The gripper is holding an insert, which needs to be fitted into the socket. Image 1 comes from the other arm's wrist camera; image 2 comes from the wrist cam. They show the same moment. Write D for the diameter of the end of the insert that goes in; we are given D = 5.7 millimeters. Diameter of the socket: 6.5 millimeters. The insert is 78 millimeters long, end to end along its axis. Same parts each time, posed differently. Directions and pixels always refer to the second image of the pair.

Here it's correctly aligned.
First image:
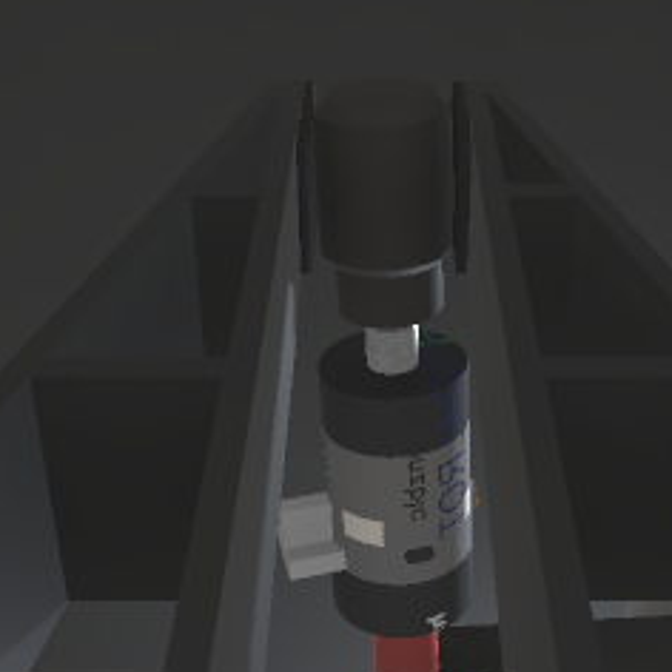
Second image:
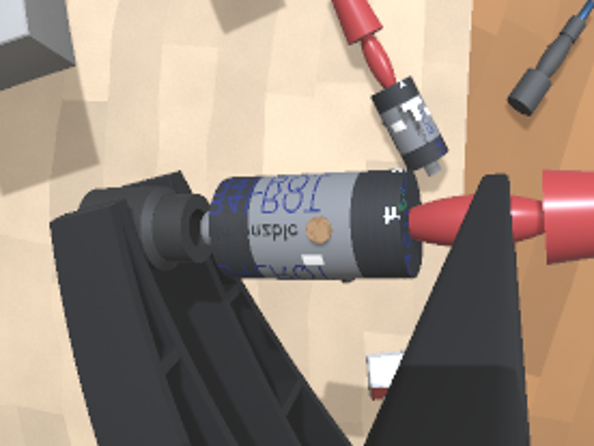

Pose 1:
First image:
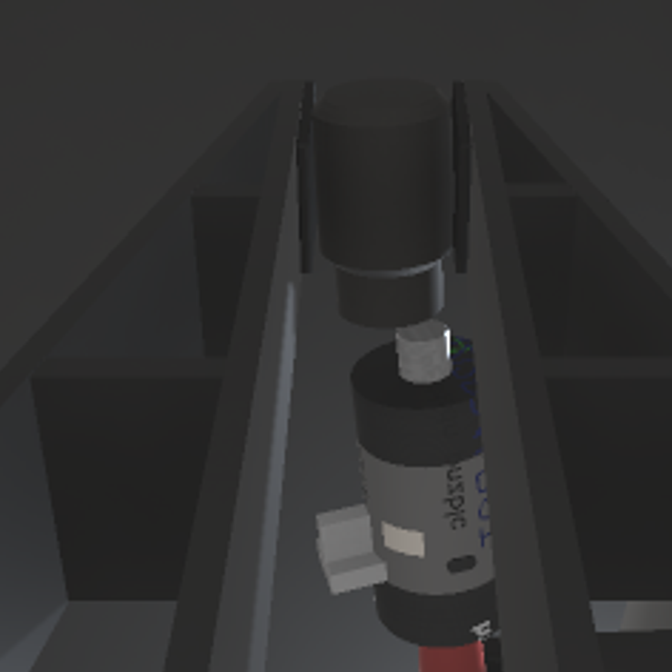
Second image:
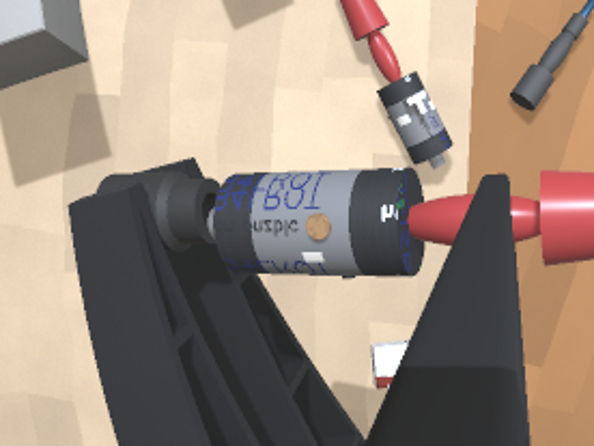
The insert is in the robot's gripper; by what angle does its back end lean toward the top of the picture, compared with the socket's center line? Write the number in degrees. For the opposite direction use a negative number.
-1
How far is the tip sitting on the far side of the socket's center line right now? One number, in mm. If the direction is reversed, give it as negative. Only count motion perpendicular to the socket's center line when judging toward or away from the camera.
-2.9
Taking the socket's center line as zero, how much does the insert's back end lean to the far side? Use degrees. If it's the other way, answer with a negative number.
-3
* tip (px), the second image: [216, 223]

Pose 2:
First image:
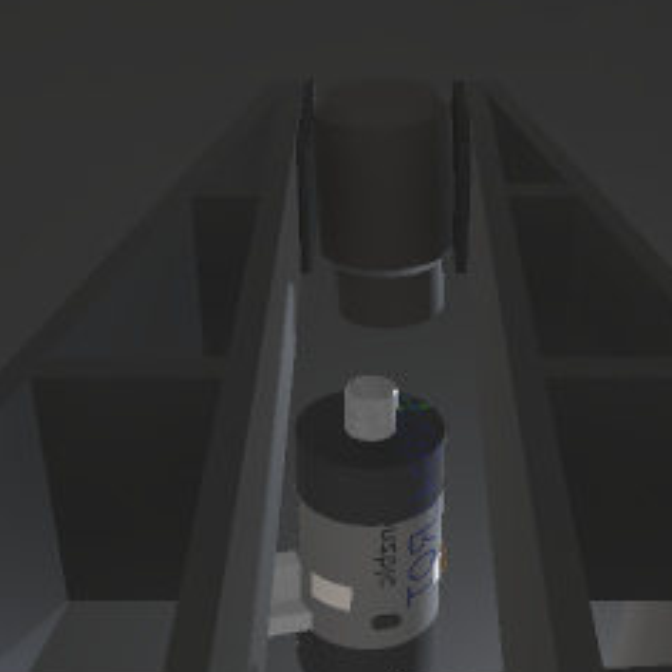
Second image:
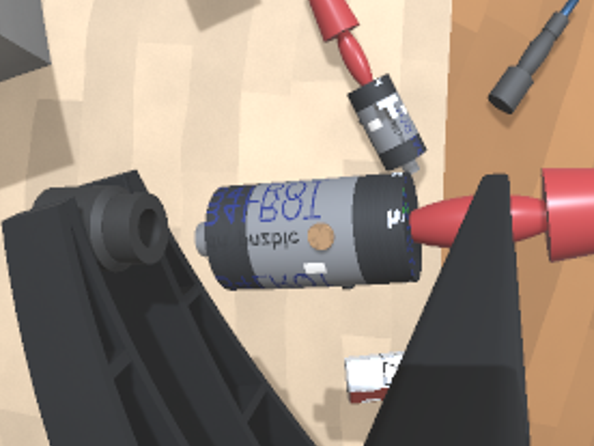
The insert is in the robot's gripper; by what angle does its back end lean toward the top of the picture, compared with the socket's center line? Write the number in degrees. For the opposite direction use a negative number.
+2
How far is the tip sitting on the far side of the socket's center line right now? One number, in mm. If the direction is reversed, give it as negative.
+3.2
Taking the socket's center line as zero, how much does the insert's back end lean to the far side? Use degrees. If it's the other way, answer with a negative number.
+3
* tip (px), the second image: [202, 239]
